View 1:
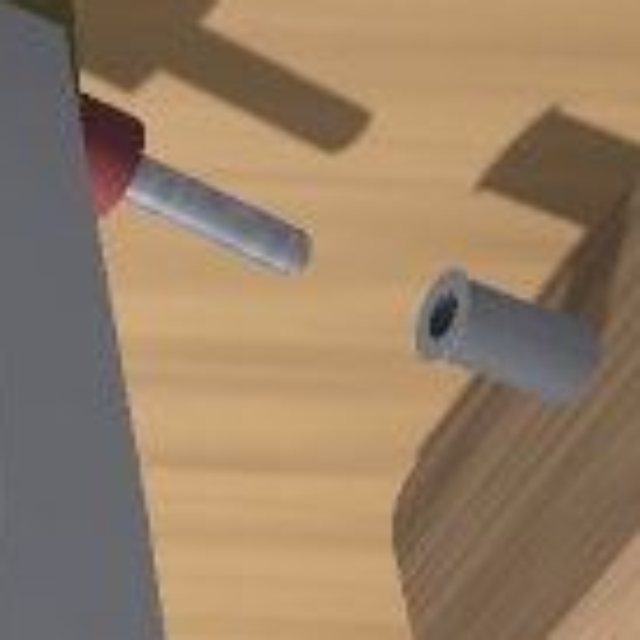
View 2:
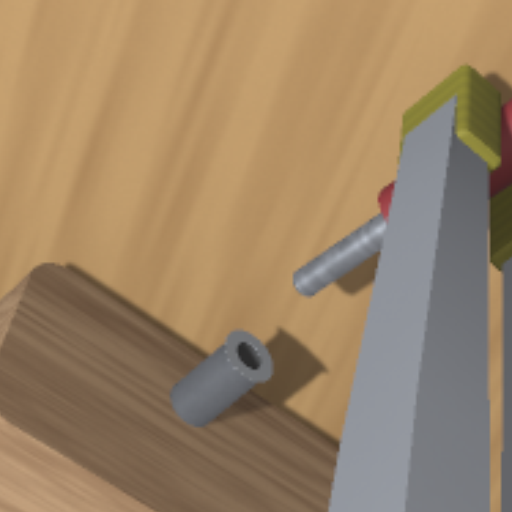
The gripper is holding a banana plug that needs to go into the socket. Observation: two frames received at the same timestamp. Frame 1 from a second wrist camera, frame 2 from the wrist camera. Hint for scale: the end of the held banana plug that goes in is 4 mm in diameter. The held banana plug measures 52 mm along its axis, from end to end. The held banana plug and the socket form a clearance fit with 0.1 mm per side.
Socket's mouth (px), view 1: (443, 315)
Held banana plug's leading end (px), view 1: (301, 256)
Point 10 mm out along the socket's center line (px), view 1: (335, 275)
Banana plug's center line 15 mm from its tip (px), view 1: (147, 183)
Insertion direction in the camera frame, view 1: [0.91, 0.35, 0.23]
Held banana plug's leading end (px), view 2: (300, 286)
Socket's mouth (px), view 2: (249, 356)
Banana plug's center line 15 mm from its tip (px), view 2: (384, 229)
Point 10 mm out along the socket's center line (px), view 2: (297, 315)
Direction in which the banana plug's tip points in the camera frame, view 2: [-0.77, 0.54, 0.35]
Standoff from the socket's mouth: 0.0118 m
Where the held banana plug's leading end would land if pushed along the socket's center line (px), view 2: (243, 334)
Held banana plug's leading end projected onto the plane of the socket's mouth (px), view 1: (426, 303)

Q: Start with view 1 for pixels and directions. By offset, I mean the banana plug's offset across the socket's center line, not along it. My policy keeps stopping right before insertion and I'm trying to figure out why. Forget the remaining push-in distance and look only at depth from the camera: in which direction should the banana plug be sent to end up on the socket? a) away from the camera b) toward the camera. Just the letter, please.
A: b

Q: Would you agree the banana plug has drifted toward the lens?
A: No
